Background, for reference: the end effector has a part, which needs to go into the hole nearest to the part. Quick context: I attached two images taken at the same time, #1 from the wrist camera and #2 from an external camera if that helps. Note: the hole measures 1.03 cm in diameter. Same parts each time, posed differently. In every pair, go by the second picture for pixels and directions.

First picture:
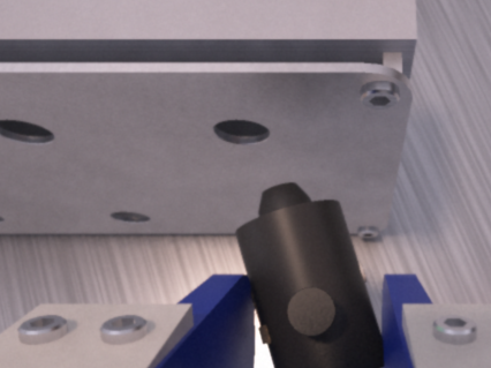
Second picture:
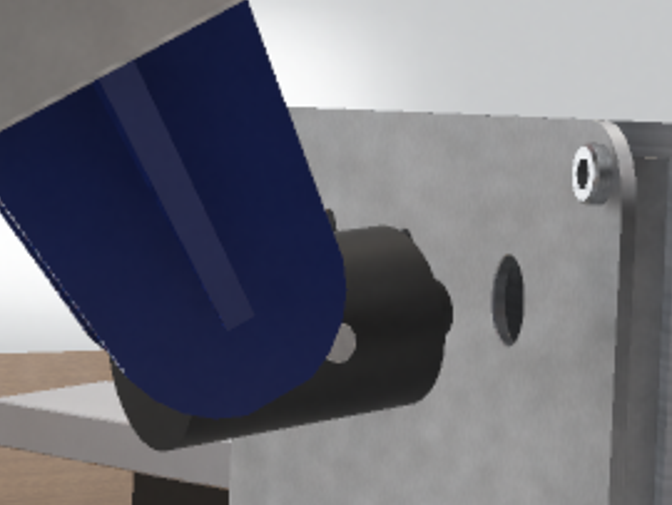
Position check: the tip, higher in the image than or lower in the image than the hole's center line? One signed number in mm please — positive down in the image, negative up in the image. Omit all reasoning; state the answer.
+1.0

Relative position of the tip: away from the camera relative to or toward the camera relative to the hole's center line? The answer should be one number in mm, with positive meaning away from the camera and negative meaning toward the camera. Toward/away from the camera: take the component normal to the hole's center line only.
-7.2

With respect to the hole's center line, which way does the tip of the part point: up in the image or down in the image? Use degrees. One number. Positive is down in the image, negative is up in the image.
-9

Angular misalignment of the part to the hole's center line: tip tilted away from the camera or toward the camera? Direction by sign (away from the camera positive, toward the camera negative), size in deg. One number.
+17
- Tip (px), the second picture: (435, 308)
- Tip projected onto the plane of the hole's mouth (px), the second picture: (530, 310)
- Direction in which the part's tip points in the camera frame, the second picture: [0.88, -0.07, 0.47]

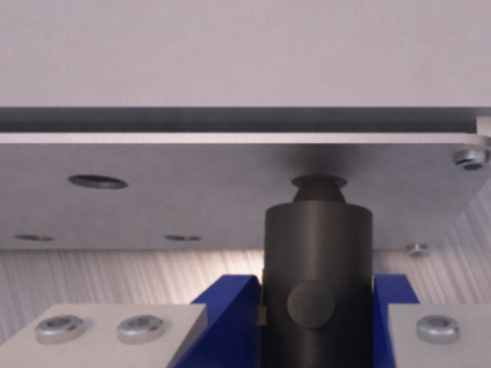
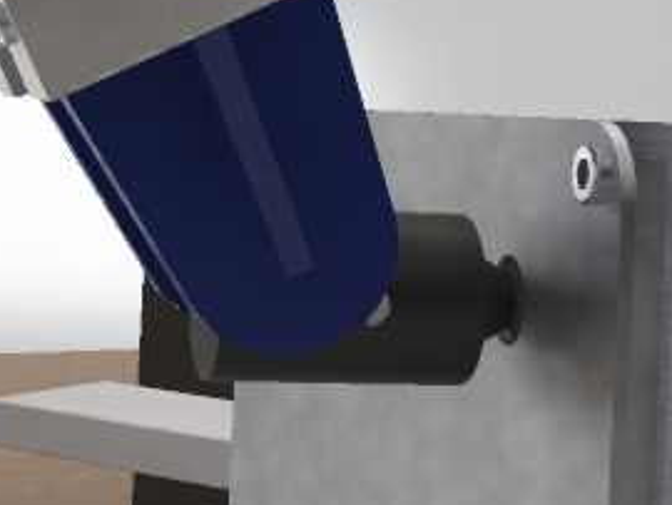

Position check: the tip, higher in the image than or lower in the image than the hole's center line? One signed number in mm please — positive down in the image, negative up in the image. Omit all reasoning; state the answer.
0.0

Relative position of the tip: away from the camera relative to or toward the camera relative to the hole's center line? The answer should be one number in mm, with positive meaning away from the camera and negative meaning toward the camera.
0.0

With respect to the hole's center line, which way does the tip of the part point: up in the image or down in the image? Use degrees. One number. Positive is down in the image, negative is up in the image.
0

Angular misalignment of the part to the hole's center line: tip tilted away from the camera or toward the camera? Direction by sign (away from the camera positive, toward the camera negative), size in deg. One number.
0
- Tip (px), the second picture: (506, 300)
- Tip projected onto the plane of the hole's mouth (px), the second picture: (507, 300)
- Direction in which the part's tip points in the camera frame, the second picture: [0.98, 0.05, 0.19]
